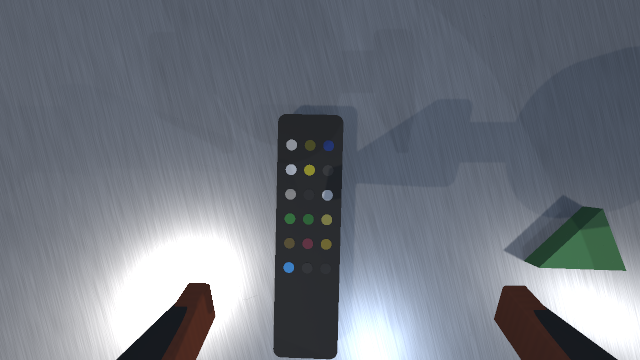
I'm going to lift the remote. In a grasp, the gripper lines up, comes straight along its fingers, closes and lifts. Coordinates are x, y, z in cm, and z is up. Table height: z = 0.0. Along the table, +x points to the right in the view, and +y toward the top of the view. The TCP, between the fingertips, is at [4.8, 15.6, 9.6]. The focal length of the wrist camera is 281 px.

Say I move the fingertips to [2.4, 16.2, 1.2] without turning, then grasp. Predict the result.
It's held firmly, and lifts cleanly.

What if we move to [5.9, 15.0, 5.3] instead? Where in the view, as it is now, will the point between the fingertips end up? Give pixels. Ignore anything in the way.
[367, 276]
